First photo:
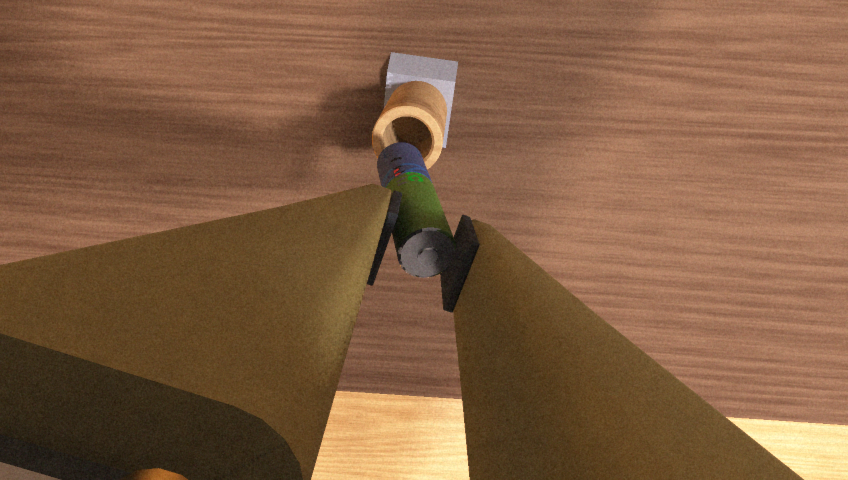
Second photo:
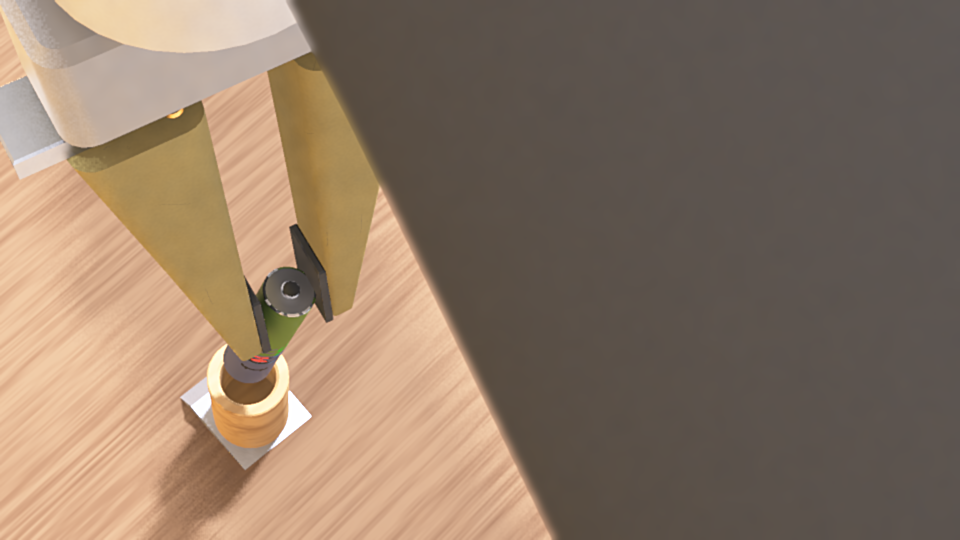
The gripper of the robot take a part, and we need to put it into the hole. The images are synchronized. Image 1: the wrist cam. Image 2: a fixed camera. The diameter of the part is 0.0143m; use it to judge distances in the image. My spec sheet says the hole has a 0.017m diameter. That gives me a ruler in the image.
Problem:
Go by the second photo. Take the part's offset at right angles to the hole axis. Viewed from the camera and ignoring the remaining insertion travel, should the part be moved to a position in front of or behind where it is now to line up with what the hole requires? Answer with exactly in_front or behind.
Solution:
behind
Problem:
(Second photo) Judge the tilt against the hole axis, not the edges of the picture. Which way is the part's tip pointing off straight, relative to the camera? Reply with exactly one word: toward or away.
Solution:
toward
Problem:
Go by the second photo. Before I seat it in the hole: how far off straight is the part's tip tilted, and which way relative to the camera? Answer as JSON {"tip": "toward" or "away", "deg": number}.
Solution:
{"tip": "toward", "deg": 4.0}
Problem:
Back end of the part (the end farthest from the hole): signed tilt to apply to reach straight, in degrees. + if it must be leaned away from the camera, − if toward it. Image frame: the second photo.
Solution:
-4.0°
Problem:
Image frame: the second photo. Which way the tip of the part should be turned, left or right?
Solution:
It should be turned to the right.
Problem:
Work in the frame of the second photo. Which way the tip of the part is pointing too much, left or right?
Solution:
It points too much to the left.
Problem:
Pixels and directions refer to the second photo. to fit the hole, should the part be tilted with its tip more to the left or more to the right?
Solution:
right
